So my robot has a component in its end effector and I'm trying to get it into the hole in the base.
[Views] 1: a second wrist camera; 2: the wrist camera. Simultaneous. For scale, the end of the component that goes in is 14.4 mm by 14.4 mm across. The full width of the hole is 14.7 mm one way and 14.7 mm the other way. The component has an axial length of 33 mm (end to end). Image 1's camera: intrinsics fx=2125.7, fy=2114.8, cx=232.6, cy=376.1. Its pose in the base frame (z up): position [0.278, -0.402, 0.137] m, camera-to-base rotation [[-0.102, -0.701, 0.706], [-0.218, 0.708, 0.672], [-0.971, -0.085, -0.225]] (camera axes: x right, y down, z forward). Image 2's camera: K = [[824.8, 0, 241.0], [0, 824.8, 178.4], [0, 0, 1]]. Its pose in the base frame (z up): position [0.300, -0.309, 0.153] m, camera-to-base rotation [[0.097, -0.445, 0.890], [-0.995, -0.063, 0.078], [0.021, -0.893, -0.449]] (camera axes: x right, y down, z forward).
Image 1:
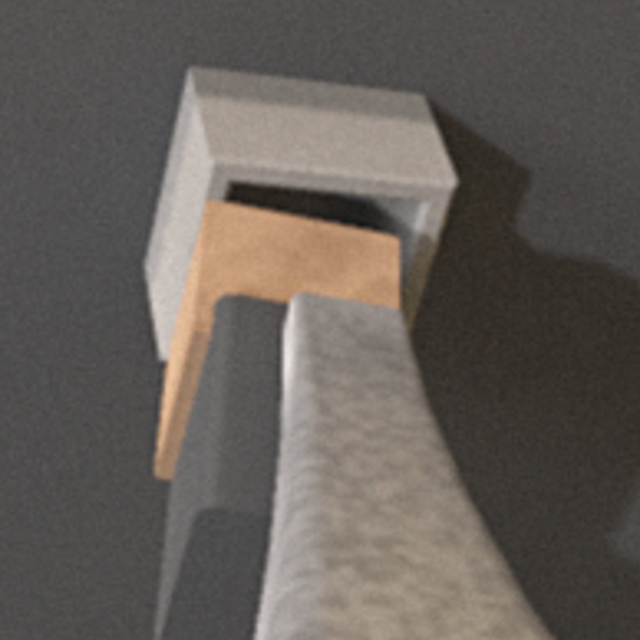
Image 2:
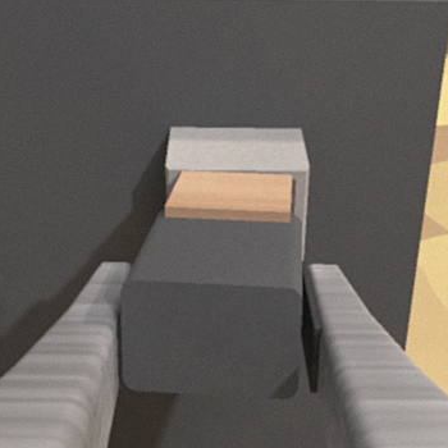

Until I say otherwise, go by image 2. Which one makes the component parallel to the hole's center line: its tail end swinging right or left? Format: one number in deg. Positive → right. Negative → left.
+5
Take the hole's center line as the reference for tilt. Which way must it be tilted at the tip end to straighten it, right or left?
left
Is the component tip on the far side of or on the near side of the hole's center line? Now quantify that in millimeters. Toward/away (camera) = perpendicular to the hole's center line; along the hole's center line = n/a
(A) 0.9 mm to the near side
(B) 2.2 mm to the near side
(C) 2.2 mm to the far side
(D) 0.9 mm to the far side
B
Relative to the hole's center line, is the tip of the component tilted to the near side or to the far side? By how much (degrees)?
10° to the far side
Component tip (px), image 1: (281, 288)
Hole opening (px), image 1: (306, 275)
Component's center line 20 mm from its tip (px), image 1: (271, 471)
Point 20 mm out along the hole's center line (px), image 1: (351, 441)
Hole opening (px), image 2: (236, 230)
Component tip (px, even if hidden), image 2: (236, 222)
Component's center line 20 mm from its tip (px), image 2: (222, 284)
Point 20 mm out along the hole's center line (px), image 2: (239, 316)
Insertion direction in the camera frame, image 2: [-0.02, -0.45, 0.89]
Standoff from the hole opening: 1.9 mm
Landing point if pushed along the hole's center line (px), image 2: (236, 215)
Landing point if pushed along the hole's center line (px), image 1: (278, 273)
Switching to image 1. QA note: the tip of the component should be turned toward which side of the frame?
Left
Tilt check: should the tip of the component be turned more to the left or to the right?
left
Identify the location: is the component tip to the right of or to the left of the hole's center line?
Left
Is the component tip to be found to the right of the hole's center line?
No
